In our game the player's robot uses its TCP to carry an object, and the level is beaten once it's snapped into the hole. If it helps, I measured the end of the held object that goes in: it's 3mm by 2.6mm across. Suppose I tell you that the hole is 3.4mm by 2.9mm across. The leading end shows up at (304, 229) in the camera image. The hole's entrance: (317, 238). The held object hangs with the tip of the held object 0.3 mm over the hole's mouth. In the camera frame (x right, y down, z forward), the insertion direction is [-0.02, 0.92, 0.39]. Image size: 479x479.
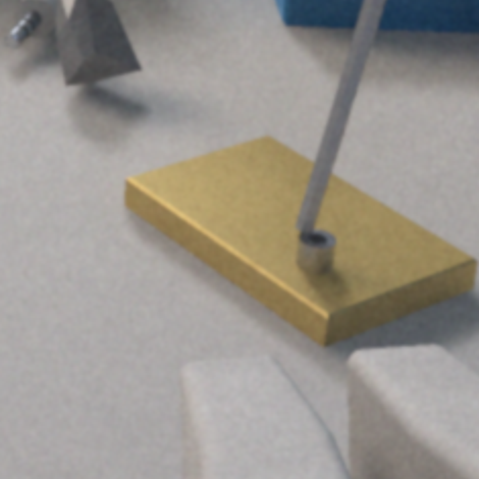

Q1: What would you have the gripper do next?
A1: Swing the object's back end 9 degrees to the left, pivoting on its leading end. Shift the object 2 mm to the right and 2 mm toward the viewer. Then slide it straight in.
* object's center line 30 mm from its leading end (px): (356, 60)
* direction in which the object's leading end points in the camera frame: [-0.16, 0.89, 0.43]
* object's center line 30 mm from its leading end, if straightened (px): (325, 53)
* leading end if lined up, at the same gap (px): (317, 236)
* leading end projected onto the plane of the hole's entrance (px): (303, 231)
